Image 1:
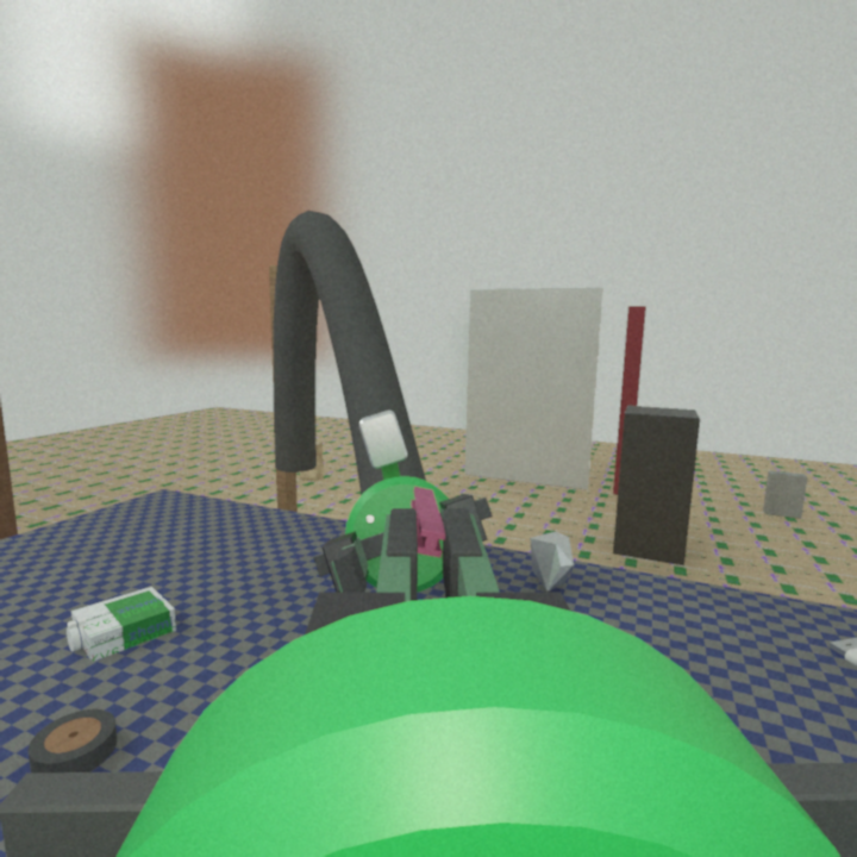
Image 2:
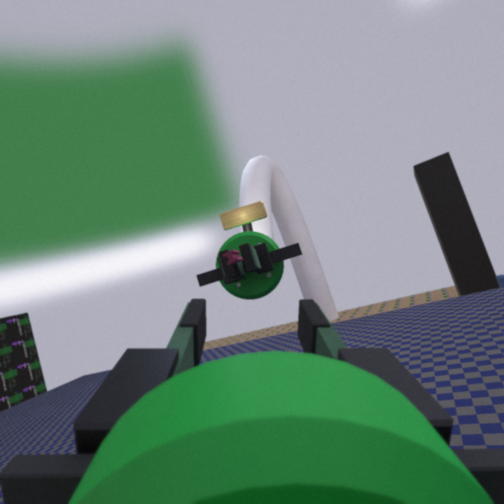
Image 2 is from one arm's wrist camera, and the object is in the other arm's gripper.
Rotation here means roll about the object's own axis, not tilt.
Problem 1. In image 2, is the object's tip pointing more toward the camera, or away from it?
Toward
